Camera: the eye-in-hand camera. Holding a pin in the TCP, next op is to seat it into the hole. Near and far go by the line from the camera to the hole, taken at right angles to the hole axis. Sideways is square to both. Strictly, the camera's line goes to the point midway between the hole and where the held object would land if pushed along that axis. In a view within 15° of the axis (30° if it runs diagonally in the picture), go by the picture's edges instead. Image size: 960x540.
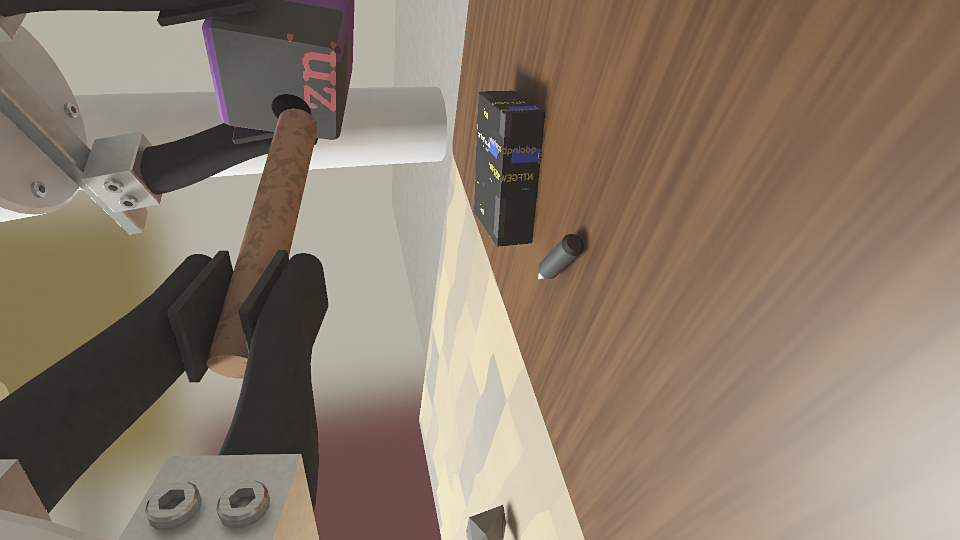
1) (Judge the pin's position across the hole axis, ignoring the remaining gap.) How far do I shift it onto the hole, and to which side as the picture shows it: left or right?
2.8 mm to the left
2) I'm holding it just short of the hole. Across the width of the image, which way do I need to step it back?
To the left.
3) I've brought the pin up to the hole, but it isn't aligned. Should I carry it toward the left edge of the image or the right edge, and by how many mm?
The left edge, 2.8 mm
